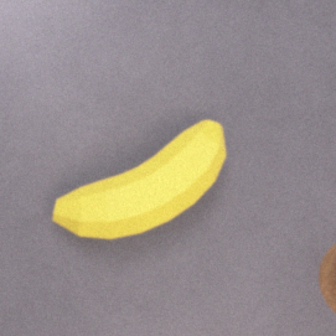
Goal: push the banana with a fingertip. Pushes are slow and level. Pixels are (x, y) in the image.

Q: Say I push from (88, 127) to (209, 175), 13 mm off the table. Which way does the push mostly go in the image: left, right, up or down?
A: right

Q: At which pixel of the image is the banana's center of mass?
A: (149, 187)

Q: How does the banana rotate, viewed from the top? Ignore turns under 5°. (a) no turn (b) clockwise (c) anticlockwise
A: b
